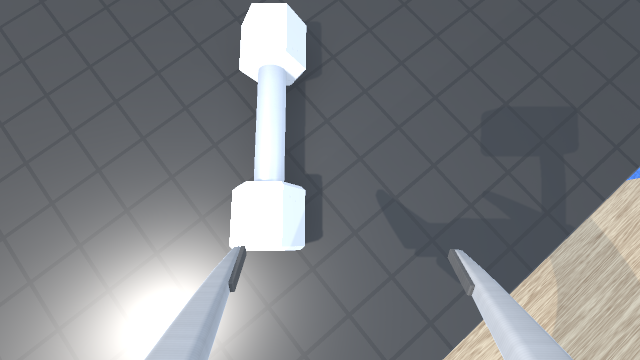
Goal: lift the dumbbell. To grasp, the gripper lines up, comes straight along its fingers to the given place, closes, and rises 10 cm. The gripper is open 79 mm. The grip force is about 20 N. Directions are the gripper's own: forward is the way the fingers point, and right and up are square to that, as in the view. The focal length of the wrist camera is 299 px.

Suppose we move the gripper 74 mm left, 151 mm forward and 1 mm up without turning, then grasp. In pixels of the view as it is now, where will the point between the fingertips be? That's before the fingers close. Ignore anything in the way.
(244, 124)

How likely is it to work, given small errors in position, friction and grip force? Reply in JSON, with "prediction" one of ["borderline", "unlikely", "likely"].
{"prediction": "borderline"}
